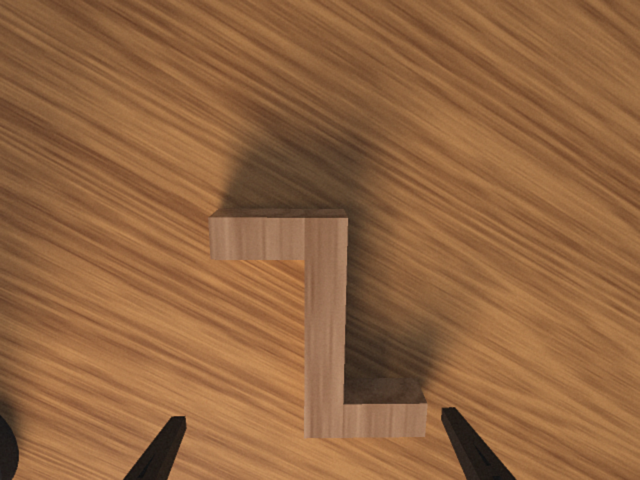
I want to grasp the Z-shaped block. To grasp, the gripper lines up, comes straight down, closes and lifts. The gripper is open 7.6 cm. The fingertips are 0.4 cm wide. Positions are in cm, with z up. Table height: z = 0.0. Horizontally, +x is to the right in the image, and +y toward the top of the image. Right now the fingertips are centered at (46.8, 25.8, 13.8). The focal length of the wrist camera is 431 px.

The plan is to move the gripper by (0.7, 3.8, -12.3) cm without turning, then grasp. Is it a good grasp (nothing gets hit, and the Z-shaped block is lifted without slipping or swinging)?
No.

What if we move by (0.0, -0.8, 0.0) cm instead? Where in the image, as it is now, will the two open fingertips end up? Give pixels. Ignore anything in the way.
(188, 443) and (439, 435)

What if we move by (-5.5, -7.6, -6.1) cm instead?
(116, 479) and (277, 474)

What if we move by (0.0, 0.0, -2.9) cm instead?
(208, 369) and (417, 363)

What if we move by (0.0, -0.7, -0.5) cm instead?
(192, 430) and (434, 422)

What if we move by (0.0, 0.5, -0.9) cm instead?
(192, 390) and (434, 382)

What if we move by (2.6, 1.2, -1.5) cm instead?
(277, 359) and (510, 353)

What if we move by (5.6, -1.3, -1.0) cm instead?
(370, 433) and (598, 425)
